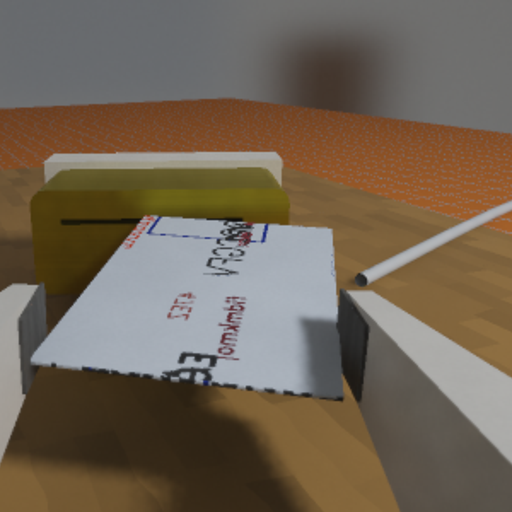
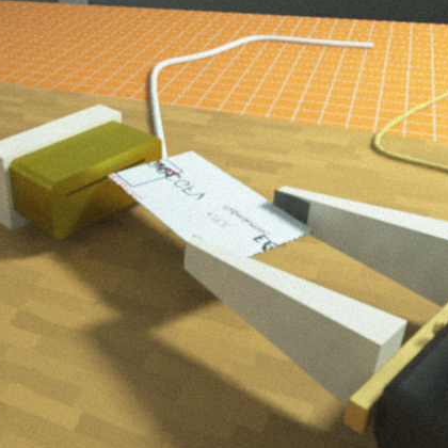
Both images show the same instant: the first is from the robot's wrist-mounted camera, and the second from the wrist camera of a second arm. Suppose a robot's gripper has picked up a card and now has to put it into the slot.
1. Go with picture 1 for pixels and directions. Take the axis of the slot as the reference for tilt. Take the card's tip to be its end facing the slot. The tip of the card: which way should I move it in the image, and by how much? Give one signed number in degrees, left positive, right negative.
10.6°

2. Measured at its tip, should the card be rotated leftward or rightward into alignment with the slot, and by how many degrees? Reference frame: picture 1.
Leftward, 10.6°

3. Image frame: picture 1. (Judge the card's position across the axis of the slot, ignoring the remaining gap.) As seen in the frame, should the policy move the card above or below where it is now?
Below

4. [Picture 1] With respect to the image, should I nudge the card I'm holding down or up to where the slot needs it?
down

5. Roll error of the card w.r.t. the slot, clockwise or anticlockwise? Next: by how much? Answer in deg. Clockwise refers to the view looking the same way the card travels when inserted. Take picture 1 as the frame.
clockwise, 1.6°

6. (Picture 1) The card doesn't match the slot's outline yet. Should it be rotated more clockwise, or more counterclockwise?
It should be rotated more counterclockwise.

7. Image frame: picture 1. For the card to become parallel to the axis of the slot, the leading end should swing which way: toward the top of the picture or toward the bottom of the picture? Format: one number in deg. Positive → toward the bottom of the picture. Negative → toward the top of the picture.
3.5

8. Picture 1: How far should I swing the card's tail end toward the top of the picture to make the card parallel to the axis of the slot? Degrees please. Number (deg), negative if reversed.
3.5

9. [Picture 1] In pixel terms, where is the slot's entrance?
[151, 221]

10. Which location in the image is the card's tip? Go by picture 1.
[236, 223]

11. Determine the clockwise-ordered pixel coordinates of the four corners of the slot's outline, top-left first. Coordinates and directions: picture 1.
[62, 219], [240, 217], [240, 223], [63, 224]

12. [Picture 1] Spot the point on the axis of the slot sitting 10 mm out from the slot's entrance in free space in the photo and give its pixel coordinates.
[149, 230]

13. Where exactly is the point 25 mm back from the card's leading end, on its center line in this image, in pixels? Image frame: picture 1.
[224, 253]

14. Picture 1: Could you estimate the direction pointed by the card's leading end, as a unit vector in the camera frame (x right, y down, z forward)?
[0.21, -0.36, 0.91]

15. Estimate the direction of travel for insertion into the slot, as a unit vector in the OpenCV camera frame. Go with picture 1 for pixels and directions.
[0.02, -0.31, 0.95]

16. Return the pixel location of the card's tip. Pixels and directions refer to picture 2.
[151, 163]

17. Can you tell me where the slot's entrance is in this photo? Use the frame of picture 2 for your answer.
[107, 176]

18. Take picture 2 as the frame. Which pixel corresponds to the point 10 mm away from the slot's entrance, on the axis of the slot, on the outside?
[120, 183]

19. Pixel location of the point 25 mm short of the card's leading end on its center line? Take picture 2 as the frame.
[180, 184]

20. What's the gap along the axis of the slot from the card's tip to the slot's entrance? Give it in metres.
0.0071 m

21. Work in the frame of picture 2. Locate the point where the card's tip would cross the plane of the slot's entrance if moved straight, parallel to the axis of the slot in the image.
[141, 159]

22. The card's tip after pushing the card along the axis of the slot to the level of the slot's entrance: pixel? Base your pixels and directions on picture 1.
[234, 217]
